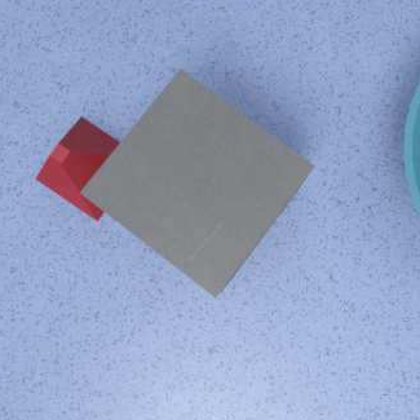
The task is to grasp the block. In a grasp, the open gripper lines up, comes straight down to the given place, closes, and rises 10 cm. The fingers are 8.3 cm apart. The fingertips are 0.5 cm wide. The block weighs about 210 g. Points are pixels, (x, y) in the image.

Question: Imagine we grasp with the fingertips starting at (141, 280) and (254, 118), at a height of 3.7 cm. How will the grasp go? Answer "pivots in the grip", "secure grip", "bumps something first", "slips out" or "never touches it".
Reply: secure grip
